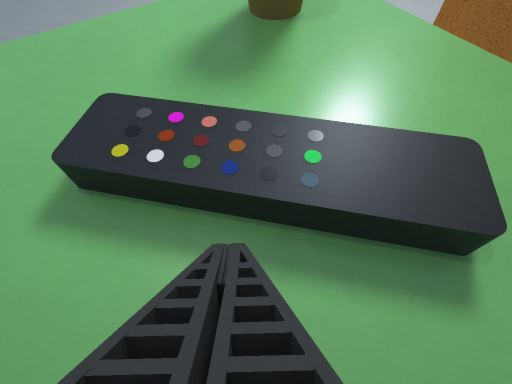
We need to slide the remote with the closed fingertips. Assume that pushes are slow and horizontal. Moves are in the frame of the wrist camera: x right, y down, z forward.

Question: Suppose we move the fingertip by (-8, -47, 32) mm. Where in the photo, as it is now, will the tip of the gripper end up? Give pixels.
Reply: (218, 141)

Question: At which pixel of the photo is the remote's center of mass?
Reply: (264, 164)

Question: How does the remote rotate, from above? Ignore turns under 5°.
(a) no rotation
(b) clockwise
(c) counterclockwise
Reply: b

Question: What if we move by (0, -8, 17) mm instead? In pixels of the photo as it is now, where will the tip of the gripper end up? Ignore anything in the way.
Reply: (233, 230)

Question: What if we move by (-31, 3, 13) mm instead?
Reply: (155, 257)
